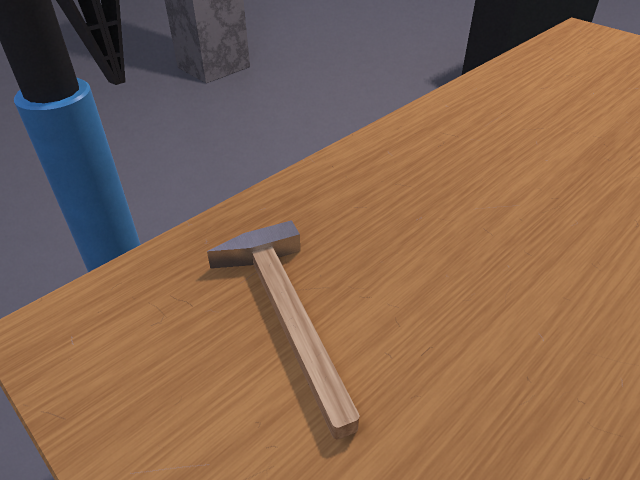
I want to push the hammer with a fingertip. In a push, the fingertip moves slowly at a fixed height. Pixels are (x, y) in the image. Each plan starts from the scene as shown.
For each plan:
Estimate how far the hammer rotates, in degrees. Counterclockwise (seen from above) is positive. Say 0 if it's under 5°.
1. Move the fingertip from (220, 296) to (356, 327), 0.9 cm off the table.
28
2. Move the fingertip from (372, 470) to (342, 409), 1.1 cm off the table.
0
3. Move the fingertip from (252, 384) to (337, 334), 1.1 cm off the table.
19
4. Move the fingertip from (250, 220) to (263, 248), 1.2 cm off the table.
0
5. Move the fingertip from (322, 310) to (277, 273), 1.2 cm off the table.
-18
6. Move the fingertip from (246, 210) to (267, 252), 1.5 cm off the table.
0
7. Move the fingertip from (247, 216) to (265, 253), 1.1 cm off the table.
0
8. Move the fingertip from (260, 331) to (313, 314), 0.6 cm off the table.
21
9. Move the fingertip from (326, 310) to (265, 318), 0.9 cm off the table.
-28
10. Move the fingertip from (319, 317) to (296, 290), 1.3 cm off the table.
0
